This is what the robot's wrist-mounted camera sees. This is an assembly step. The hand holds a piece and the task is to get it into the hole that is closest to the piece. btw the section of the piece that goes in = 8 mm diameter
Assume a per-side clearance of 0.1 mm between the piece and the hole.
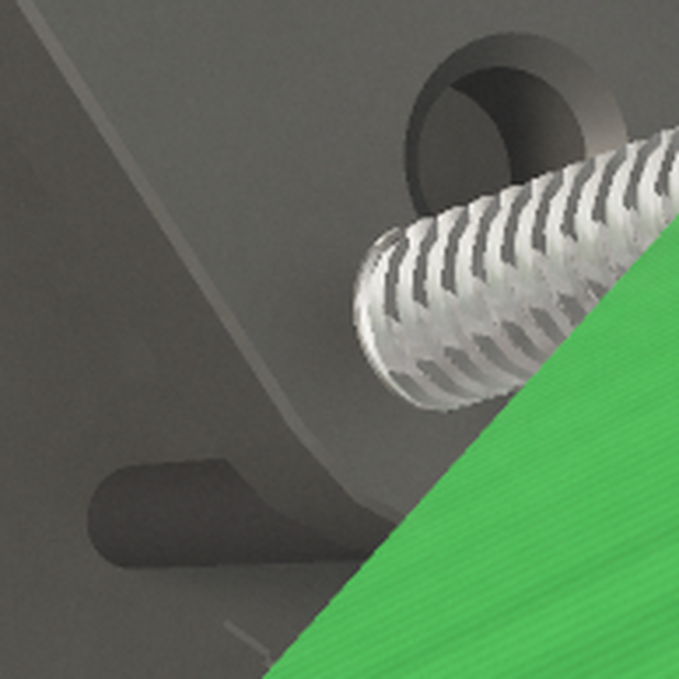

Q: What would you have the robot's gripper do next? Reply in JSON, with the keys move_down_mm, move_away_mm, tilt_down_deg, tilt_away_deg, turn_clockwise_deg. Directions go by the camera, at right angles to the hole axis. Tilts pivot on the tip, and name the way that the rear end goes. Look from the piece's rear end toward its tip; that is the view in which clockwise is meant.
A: {"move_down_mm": -6.1, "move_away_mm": 7.8, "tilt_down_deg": 8, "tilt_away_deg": -18, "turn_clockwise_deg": 0}
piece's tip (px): [420, 321]
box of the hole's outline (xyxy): [433, 63, 603, 254]
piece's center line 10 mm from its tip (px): [602, 257]
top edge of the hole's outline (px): [506, 63]
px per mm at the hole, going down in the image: 23.2
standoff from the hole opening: 4 mm
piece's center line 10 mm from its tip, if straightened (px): [547, 304]
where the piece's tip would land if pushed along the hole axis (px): [374, 327]
